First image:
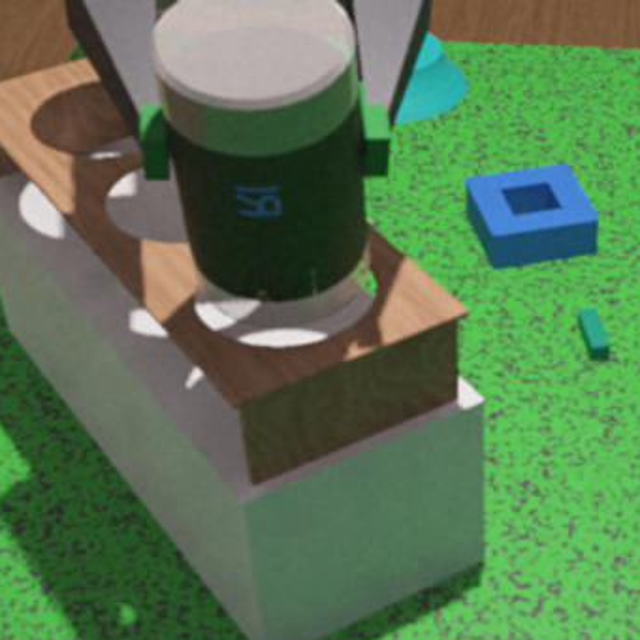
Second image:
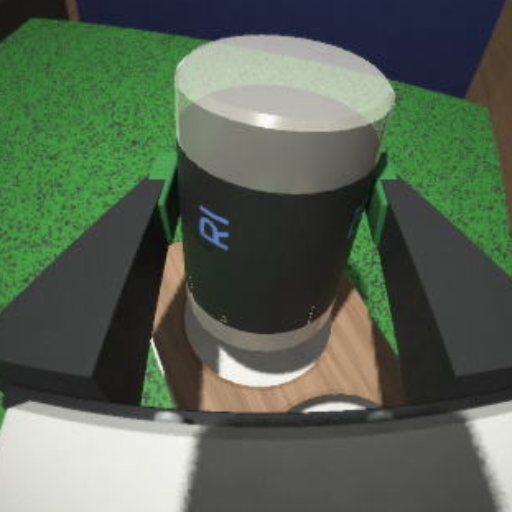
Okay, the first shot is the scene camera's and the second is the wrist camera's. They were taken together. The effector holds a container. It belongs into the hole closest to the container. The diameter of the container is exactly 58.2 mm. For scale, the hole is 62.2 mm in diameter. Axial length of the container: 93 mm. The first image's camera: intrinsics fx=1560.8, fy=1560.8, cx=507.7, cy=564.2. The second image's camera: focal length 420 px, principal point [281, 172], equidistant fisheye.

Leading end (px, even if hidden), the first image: [282, 267]
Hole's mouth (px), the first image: [285, 287]
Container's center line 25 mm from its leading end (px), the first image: [275, 211]
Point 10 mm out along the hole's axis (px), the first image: [282, 263]
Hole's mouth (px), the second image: [258, 314]
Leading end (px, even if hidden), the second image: [260, 290]
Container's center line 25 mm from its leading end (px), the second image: [265, 247]
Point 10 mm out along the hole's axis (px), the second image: [260, 304]
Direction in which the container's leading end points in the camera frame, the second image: [-0.11, 0.80, 0.59]
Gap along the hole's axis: 12.1 mm
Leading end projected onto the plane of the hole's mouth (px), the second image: [258, 302]
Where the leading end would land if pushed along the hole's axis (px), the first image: [286, 297]

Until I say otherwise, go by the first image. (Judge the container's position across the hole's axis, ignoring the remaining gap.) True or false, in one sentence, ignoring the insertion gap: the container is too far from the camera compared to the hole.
False, it is not too far from the camera.

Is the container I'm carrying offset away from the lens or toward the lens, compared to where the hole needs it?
It's offset toward the lens.

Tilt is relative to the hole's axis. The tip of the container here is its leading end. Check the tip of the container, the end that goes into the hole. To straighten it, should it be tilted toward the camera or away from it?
Toward the camera

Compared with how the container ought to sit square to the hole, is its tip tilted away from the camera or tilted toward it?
Away from the camera
